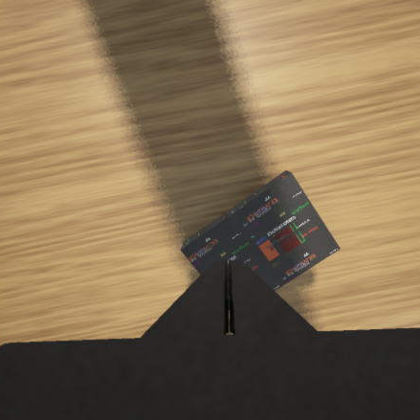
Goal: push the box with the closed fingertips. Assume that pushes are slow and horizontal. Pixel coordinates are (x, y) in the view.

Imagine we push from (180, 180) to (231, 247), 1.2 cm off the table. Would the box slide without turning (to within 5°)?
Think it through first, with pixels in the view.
In the view, it goes mostly down.
The center of mass is at (259, 244).
The push's line passes left of the center of mass.
Pushing down, left of the center of mass, turns it counterclockwise.
Answer: No
